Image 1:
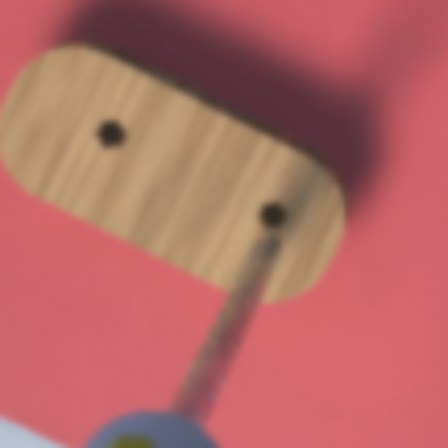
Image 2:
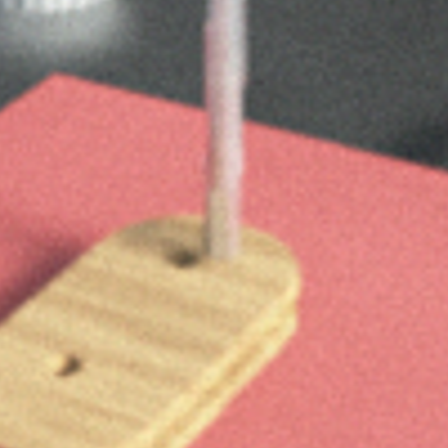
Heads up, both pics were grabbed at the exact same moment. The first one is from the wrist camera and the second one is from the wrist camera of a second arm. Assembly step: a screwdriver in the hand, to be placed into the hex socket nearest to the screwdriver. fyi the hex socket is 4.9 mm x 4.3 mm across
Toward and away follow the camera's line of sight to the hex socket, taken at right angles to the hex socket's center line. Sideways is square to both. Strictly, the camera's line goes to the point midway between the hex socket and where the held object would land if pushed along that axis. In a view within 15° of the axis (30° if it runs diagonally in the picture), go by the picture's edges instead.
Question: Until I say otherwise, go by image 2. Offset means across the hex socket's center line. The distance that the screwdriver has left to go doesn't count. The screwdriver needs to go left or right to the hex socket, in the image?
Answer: Left
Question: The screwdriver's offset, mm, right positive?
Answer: 4.8 mm
